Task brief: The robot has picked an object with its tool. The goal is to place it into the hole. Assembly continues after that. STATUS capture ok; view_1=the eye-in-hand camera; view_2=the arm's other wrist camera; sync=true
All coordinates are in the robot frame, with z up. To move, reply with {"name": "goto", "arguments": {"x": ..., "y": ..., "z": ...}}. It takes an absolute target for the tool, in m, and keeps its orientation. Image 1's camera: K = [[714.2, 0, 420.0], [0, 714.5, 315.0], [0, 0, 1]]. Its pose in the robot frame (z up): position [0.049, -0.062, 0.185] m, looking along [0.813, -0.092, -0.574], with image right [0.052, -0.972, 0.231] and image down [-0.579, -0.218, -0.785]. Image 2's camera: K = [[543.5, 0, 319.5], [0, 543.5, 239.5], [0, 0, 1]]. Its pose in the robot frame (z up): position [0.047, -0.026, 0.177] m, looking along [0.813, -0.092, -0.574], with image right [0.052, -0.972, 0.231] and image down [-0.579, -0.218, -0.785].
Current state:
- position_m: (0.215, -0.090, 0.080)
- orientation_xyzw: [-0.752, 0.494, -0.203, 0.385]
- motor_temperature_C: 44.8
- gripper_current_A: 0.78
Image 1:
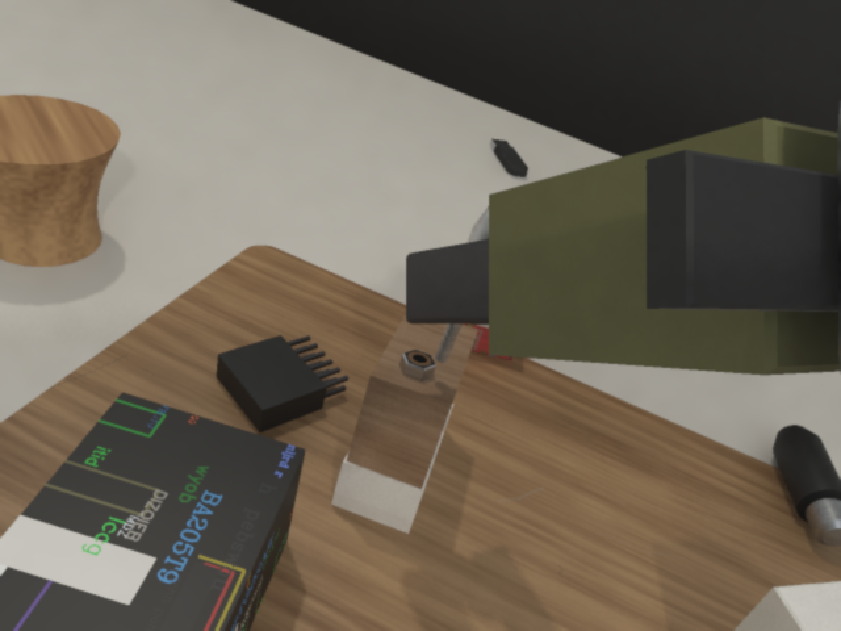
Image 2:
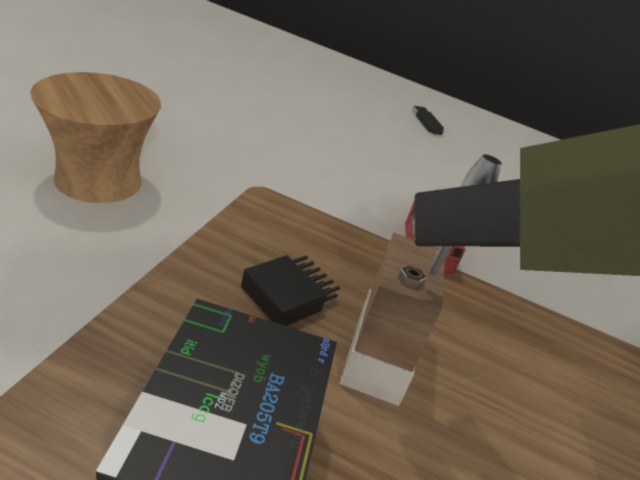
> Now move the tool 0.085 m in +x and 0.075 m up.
{"name": "goto", "arguments": {"x": 0.300, "y": -0.090, "z": 0.155}}

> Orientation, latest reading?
[-0.752, 0.494, -0.203, 0.385]

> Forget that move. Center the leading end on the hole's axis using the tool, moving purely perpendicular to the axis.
{"name": "goto", "arguments": {"x": 0.218, "y": -0.084, "z": 0.080}}
